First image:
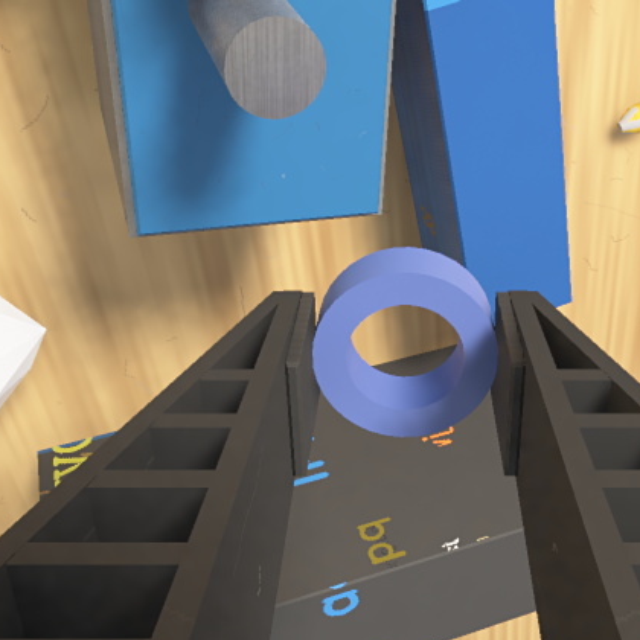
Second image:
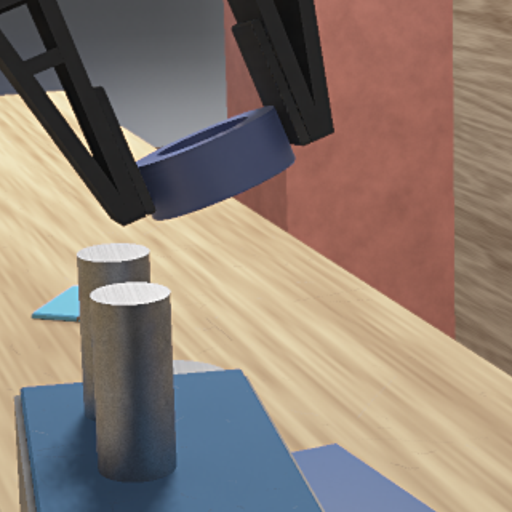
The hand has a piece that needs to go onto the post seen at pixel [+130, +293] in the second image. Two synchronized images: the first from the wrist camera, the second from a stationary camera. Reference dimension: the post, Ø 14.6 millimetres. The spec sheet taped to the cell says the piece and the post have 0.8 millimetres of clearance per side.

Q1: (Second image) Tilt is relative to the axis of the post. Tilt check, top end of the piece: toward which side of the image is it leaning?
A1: Left

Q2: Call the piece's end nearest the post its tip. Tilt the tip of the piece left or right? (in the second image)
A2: Left

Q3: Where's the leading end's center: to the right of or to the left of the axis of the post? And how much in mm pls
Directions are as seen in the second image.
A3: 17 mm right

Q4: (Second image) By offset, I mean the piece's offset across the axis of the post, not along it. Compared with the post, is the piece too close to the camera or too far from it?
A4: Too close

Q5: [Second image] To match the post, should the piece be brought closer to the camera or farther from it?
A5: Farther

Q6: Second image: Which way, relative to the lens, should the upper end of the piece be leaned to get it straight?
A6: Toward the lens

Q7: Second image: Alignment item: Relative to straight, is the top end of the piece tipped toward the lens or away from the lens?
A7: The top end is tipped 6° away from the lens.
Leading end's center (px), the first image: [405, 328]
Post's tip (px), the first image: [276, 69]
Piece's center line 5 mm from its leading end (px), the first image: [405, 344]
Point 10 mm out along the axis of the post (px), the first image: [293, 94]
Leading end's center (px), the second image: [224, 189]
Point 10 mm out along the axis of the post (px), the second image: [127, 239]
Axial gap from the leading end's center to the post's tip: 25 mm
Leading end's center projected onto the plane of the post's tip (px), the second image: [229, 336]
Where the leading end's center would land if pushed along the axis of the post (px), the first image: [355, 246]
